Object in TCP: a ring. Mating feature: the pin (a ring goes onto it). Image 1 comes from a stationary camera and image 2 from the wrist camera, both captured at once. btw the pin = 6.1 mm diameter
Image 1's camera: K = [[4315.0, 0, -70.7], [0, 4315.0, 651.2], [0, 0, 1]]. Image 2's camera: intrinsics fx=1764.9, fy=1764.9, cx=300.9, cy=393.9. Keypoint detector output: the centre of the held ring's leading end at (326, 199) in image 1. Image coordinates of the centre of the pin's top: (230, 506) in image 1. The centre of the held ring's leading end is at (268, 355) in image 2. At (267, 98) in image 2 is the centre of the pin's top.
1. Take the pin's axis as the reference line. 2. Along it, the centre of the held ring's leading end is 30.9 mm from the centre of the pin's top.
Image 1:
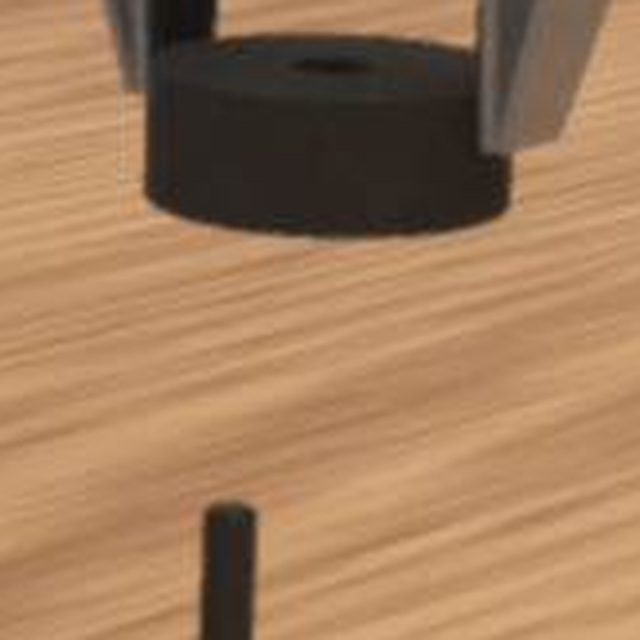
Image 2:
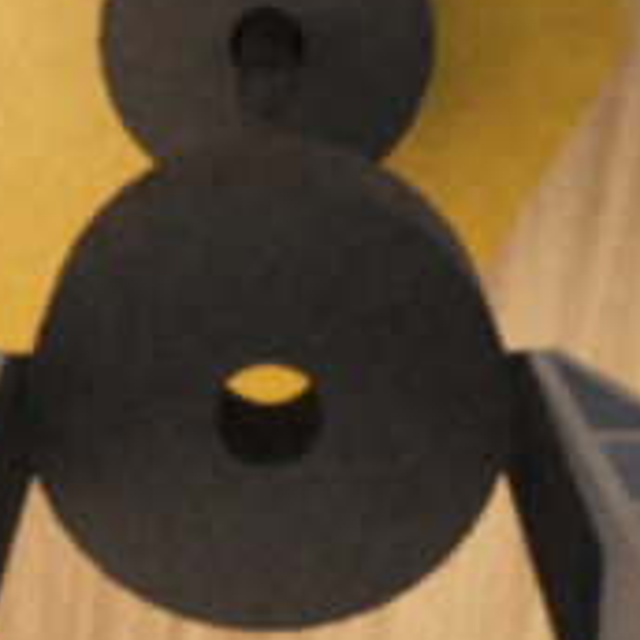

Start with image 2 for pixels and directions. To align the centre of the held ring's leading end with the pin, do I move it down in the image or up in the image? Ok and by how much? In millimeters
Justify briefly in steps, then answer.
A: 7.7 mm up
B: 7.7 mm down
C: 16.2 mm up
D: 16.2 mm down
Leading end at (268, 355), pin at (267, 98)
Gap along the axis ≈ 30.9 mm
Pushed straight on, it lands at (267, 252)
Its miss has a component of 153.4 px down in the image
Scale that way ≈ 9.45 px/mm
Offset = 153.4 / 9.45 = 16.2 mm
=> C
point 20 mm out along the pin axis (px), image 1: (237, 325)
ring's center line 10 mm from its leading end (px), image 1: (330, 107)
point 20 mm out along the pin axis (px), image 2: (267, 145)
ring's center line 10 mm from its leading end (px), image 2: (268, 396)
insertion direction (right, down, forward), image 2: [-0.02, -0.37, 0.93]
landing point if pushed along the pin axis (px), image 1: (314, 474)
